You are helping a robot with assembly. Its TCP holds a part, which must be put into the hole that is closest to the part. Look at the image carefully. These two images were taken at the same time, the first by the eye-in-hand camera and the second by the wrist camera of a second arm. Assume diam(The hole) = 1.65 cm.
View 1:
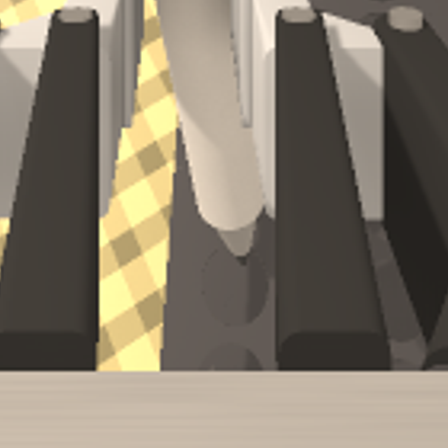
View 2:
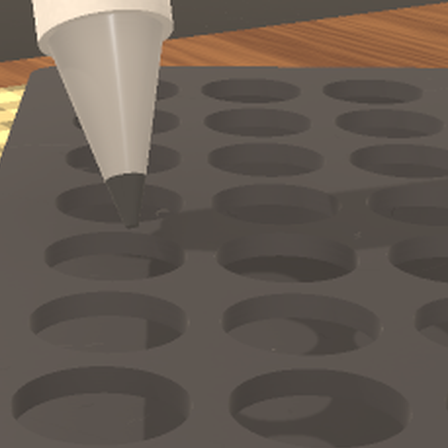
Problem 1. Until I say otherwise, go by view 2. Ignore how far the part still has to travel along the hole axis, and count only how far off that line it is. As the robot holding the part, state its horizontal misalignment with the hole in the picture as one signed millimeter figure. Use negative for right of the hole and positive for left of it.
-2.0 mm
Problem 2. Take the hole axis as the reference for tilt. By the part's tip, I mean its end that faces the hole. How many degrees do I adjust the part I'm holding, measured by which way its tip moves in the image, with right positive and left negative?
-8°
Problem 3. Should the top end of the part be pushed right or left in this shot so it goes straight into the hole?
Right.
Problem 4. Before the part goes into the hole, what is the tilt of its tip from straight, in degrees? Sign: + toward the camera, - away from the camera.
+32°
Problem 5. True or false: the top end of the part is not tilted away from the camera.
False
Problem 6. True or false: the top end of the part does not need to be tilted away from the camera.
True
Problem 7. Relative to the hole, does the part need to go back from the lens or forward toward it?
Forward toward the lens, 4.4 mm.
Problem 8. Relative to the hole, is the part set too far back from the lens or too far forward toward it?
Too far back from the lens, 4.4 mm.
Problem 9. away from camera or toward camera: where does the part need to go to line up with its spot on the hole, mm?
toward camera, 4.4 mm
